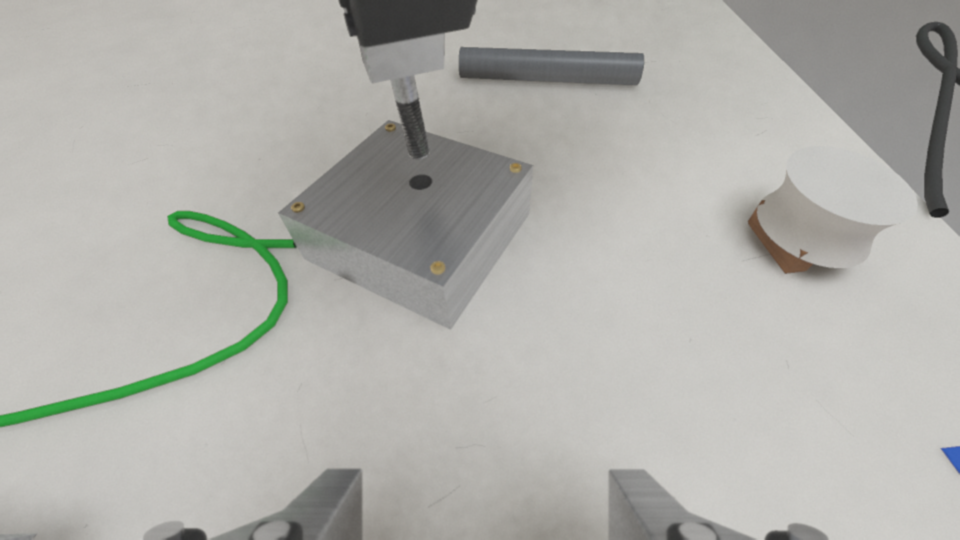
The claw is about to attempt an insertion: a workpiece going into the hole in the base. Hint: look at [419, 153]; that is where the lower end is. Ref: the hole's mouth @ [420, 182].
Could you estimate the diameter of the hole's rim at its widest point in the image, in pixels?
24 px
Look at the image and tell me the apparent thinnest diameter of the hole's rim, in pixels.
15 px
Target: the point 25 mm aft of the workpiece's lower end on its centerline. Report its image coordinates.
[404, 87]
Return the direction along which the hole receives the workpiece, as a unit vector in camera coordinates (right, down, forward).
[0.03, 0.62, 0.78]
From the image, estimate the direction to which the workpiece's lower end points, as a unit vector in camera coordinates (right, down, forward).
[0.07, 0.64, 0.77]
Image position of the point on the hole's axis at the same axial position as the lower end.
[414, 146]
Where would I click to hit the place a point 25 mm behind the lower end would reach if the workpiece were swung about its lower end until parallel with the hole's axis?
[407, 87]
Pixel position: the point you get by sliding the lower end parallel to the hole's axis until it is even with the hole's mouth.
[425, 189]
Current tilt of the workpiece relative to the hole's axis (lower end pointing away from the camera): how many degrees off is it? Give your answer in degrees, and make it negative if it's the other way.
-2
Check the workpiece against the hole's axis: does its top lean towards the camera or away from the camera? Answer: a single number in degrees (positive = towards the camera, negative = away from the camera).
-2
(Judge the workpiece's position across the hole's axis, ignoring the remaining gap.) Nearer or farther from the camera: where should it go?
farther
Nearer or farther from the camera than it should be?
nearer
